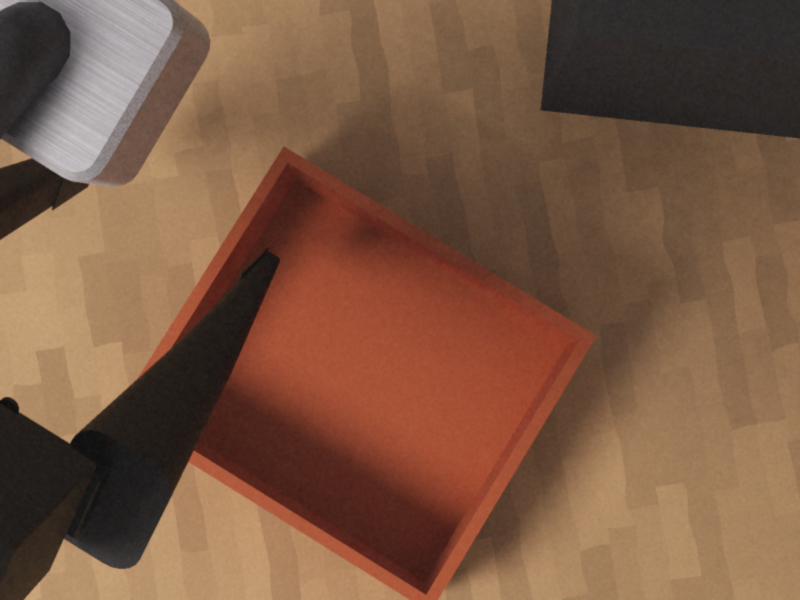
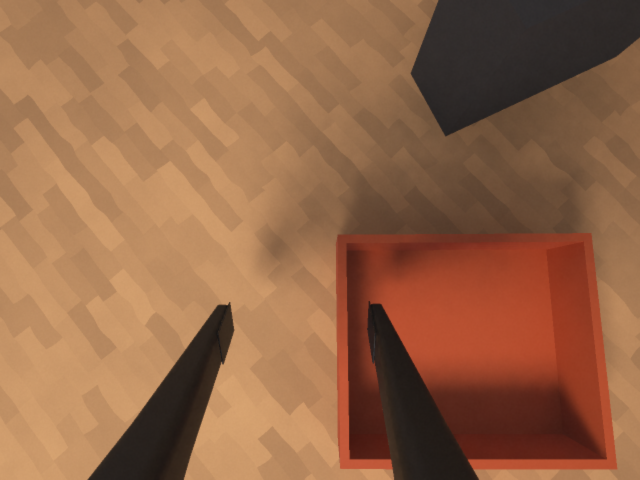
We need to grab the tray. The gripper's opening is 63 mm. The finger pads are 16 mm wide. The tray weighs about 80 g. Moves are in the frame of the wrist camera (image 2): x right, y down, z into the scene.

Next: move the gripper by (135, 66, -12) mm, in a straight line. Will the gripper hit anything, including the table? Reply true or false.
true

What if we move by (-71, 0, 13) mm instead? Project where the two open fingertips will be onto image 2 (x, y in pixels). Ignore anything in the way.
(96, 311) and (221, 310)
